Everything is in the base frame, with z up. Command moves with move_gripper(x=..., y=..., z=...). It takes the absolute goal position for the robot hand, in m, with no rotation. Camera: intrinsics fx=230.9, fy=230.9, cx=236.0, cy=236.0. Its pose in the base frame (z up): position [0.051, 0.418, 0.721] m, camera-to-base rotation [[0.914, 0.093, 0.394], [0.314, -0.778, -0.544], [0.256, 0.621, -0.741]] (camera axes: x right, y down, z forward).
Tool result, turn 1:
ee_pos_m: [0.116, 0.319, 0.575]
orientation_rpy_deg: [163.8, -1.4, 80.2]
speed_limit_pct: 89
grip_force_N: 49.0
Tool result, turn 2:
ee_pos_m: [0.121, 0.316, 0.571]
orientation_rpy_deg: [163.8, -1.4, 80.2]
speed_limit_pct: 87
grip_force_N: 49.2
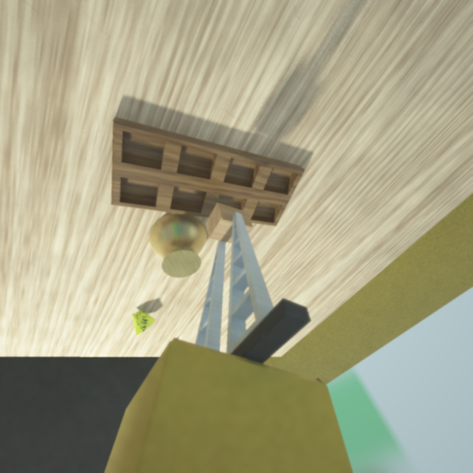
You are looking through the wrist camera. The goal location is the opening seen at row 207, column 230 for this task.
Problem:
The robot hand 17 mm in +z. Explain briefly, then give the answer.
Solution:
Now at [0.121, 0.316, 0.571]
Move by [0.000, 0.000, 0.017]
x: 0.121 + 0.000 = 0.121
y: 0.316 + 0.000 = 0.316
z: 0.571 + 0.017 = 0.588
Answer: move_gripper(x=0.121, y=0.316, z=0.588)

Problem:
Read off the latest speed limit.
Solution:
87%

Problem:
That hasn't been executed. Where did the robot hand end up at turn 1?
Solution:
[0.116, 0.319, 0.575]
